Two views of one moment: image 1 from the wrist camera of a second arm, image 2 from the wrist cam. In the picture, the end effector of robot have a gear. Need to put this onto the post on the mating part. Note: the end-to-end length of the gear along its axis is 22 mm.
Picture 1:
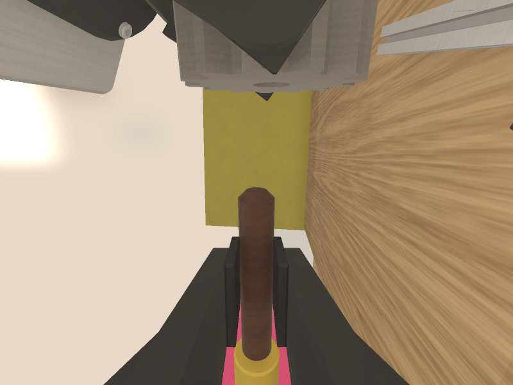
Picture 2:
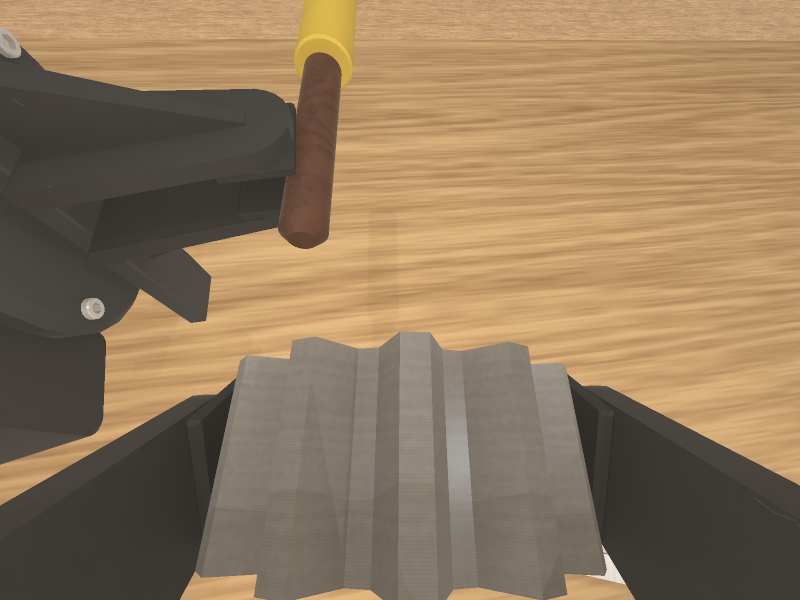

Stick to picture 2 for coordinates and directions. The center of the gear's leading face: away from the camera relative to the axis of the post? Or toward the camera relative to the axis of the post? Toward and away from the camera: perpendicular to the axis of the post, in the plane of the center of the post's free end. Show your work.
Picture 2: leading end at [400, 386], post at [302, 240]
Picture 1: leading end at [271, 84], post at [256, 190]
Let g be the gap along the axis, d the offset away from picture 2's camera, and s the offset to the right in picture 2
s ≈ 18.5 mm
In picture 2 it looks 21.4 mm out along the axis: 0.82 g + 0.56 d - 0.09 s = 21.4
In picture 1 it looks 4.6 mm across the axis (right is positive): 0.99 d + 0.17 s = 4.6
Solving: g = 27.1 mm, d = 1.5 mm
=> away

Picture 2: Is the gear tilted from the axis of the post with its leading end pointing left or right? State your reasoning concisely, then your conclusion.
Leading end at [400, 386]
20 mm back along its center line: [399, 527]
If it were straight, that would be at [404, 527]
The difference has a component of 4.1 px left
At about 6.93 px/mm, that's 4.1 / 6.93 = 0.6 mm
Its tail end leans asin(0.6 / 20) = 2° that way, so its leading end points right
=> right
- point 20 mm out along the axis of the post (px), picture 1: [256, 105]
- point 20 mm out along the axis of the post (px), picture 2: [290, 340]
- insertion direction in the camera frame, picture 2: [-0.02, -0.90, 0.44]
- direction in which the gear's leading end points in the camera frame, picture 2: [0.01, -0.90, 0.44]
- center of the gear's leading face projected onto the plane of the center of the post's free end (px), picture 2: [397, 251]
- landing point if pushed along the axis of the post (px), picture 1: [270, 174]

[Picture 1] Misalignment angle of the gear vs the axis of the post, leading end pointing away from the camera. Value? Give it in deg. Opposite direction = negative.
+2

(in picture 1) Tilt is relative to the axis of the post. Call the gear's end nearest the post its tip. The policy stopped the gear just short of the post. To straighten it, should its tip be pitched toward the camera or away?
Its tip should be pitched toward the camera.
